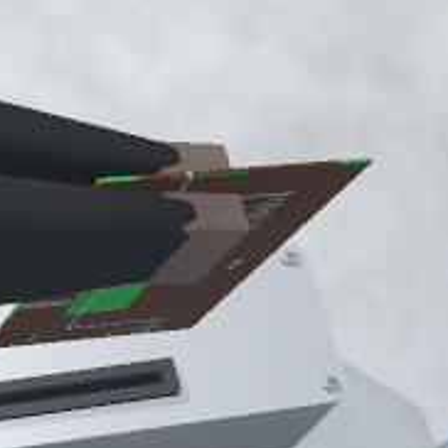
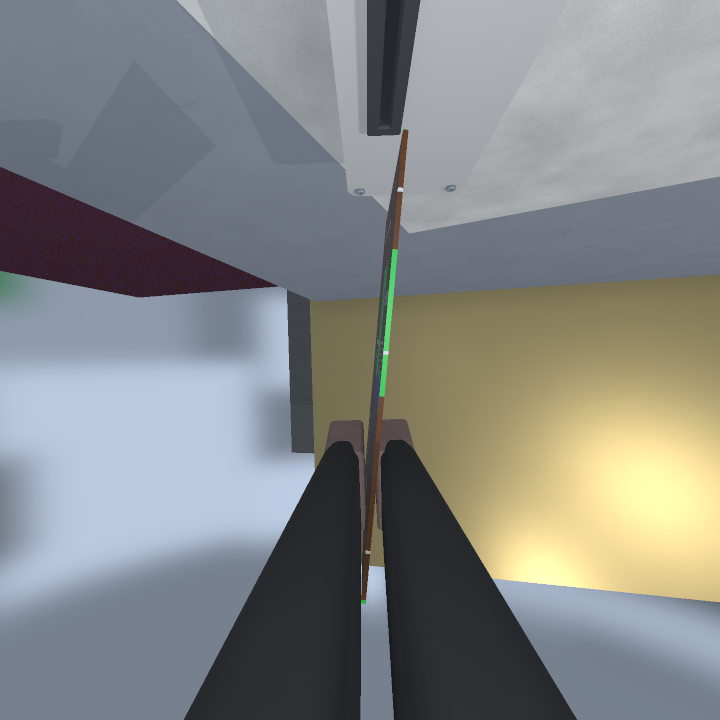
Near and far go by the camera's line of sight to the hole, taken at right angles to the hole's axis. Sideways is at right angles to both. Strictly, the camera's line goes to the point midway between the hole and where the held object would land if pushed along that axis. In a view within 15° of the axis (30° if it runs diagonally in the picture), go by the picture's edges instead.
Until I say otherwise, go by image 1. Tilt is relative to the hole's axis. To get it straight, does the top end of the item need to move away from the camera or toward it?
Away

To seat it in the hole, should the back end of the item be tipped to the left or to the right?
left
